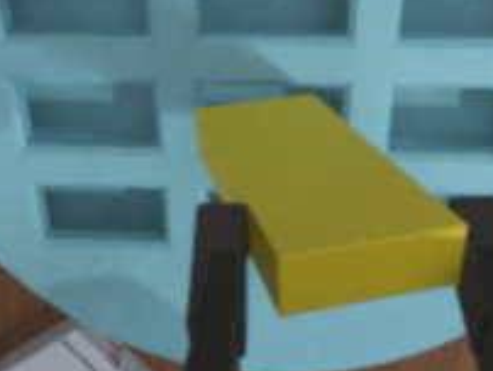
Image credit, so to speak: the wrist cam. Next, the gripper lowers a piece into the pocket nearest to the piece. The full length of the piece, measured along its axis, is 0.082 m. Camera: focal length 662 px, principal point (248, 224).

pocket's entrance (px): (271, 121)
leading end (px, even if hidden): (254, 122)
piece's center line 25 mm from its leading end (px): (280, 154)
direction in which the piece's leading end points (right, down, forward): [-0.24, -0.44, 0.87]
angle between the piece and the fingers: 24.2 deg
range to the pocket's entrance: 19.3 cm
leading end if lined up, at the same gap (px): (269, 133)
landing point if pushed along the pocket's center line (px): (257, 109)
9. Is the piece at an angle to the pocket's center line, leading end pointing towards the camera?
no
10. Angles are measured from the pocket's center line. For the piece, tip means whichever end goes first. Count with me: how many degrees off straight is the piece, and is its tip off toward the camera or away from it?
5.4 degrees, away from the camera.
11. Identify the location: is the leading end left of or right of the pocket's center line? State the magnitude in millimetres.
4.4 mm left
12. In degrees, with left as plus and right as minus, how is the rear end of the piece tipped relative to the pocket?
-17.3°
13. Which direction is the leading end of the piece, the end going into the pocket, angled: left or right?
left
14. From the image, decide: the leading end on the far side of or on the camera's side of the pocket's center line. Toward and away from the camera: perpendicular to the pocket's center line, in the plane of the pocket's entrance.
camera's side
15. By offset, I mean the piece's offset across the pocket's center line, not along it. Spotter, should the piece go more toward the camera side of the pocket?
No
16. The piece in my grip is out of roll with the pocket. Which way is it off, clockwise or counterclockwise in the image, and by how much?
Counterclockwise, by 2.1°.
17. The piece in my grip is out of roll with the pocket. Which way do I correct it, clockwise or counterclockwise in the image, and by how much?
Clockwise, by 2.1°.
